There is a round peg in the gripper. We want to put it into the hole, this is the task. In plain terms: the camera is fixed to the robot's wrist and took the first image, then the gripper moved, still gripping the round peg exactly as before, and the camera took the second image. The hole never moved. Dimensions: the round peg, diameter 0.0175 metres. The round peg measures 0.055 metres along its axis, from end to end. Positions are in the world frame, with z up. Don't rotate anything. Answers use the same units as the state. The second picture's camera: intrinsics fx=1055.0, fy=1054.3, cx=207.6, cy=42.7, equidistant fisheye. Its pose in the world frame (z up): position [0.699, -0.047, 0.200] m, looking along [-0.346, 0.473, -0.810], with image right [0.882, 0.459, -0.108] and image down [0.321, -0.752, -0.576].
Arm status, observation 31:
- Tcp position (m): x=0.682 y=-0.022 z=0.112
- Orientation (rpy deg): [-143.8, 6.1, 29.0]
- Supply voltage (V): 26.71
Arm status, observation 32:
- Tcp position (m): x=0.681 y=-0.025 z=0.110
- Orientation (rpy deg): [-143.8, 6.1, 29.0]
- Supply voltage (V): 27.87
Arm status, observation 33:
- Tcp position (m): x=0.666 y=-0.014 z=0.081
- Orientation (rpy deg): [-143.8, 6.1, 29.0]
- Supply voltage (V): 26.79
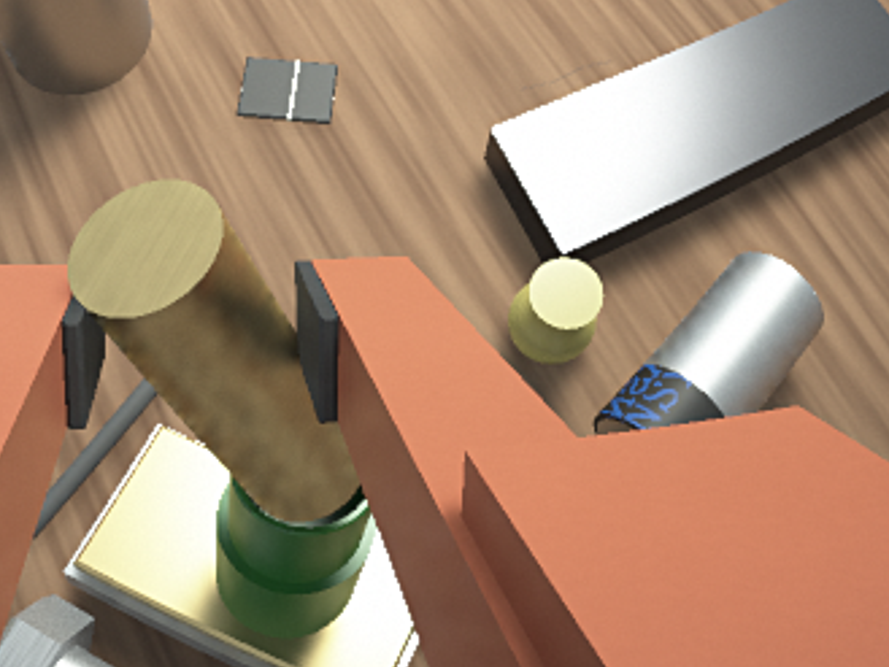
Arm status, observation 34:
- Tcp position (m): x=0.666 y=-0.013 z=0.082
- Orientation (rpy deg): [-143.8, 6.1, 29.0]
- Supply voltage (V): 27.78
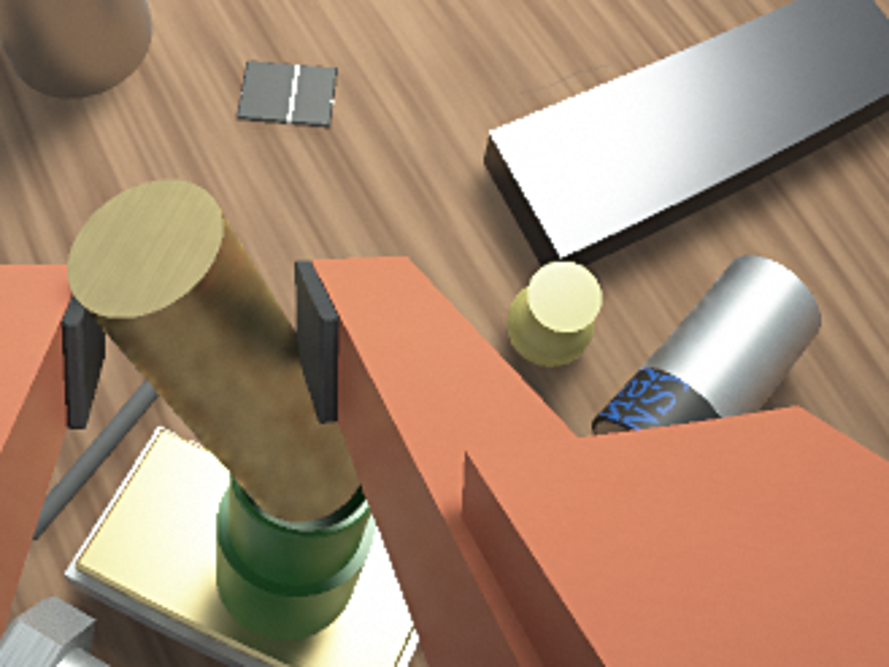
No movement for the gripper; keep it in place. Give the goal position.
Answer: x=0.666 y=-0.013 z=0.082
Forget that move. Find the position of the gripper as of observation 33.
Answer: x=0.666 y=-0.014 z=0.081
